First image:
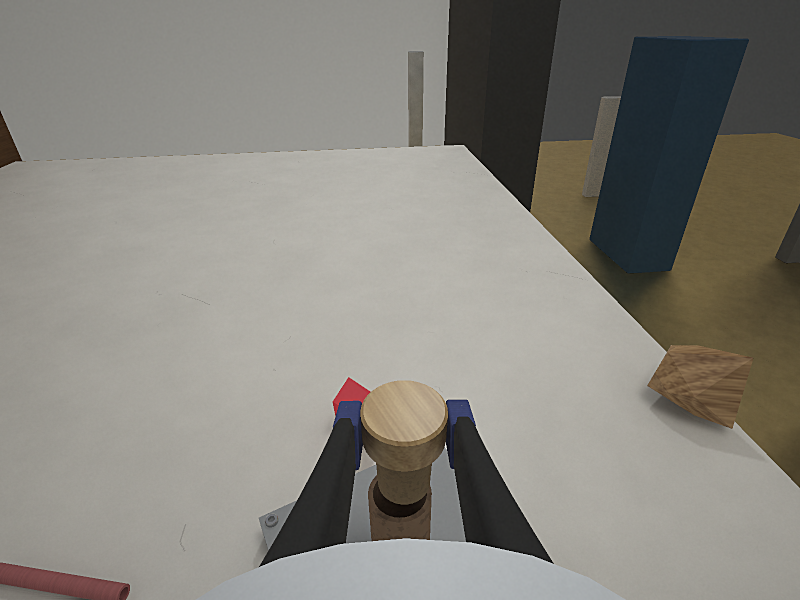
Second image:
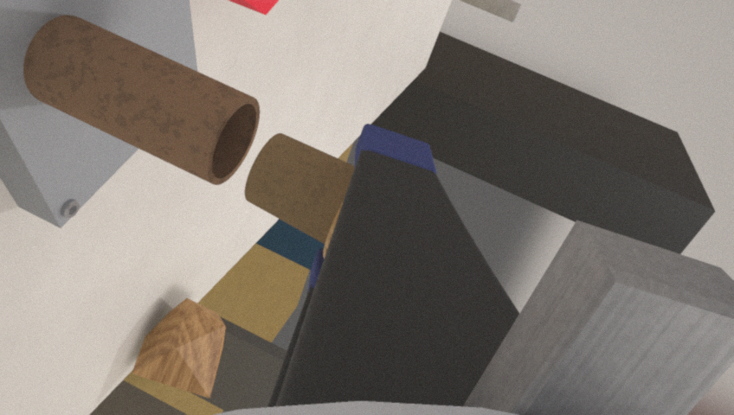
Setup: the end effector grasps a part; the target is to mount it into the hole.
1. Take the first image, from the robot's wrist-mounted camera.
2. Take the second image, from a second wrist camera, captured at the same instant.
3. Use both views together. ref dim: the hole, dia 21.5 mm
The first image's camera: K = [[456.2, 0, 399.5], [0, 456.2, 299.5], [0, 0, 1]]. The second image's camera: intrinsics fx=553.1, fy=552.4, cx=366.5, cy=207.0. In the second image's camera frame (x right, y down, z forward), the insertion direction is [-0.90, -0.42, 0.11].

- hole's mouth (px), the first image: (399, 492)
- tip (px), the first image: (403, 480)
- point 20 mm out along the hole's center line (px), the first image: (399, 458)
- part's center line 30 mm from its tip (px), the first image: (404, 426)
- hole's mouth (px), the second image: (235, 141)
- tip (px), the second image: (265, 167)
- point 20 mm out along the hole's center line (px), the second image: (302, 173)
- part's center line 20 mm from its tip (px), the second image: (333, 201)
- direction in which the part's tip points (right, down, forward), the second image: [-0.89, -0.44, 0.13]
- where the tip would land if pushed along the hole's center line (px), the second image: (228, 150)
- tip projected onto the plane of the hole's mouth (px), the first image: (404, 498)
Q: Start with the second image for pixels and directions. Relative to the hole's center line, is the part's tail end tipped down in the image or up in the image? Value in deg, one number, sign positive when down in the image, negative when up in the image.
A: 1
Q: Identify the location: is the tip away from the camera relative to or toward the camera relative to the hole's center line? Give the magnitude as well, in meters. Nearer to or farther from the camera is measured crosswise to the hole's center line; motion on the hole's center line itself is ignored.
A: toward, 0.0018 m
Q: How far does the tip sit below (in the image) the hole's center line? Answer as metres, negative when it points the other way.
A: 0.0028
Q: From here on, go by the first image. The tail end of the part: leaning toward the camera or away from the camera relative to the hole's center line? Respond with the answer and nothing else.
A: toward
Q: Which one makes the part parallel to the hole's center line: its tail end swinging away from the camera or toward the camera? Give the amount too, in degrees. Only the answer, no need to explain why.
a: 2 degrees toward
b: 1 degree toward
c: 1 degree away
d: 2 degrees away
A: d
